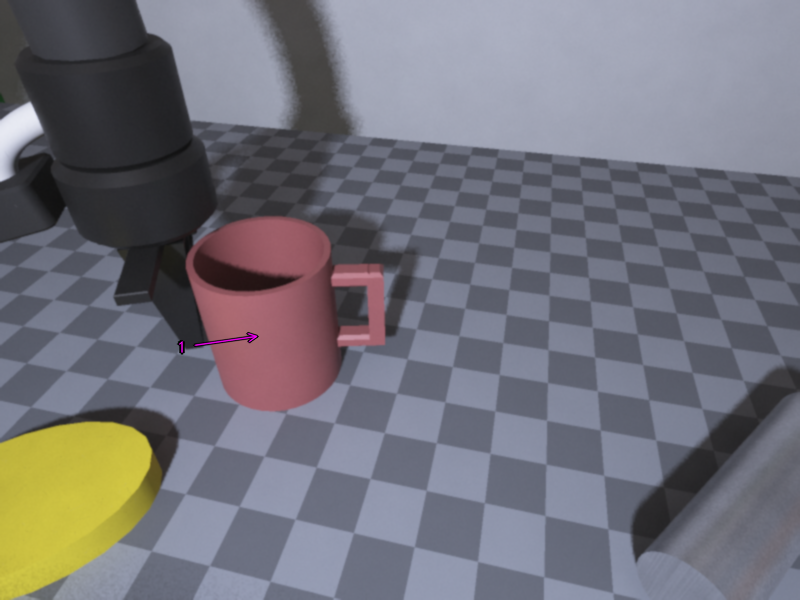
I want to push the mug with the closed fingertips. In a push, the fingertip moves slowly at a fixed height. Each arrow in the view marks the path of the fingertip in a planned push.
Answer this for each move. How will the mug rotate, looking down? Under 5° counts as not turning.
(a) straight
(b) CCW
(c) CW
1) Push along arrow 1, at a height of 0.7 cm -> c
